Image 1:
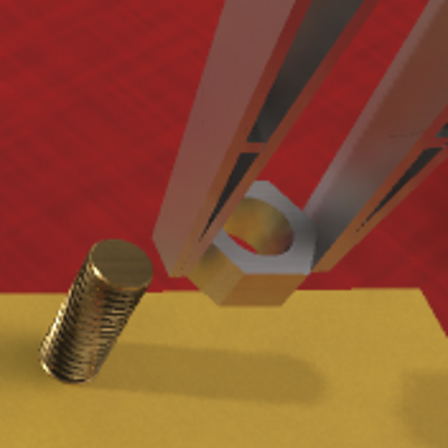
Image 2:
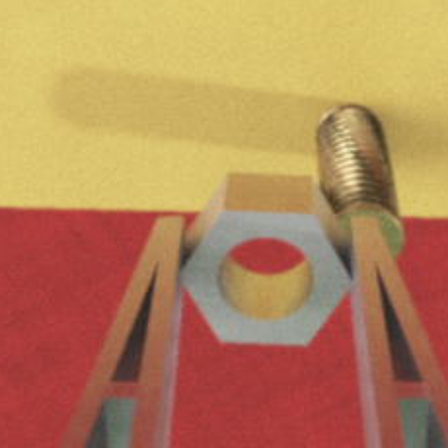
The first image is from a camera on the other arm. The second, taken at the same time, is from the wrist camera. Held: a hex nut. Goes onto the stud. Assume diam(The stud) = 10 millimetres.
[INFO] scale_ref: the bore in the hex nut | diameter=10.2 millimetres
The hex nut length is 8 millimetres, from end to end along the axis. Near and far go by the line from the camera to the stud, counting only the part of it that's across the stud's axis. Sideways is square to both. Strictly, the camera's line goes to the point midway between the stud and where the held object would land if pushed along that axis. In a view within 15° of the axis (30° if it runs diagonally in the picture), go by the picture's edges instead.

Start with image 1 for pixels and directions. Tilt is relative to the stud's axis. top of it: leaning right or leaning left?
right
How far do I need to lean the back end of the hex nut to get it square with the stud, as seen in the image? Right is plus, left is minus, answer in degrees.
-4°
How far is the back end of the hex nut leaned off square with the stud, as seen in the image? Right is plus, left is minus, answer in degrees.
4°
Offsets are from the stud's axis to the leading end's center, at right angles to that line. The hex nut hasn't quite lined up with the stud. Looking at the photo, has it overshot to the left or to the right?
It has overshot to the right.
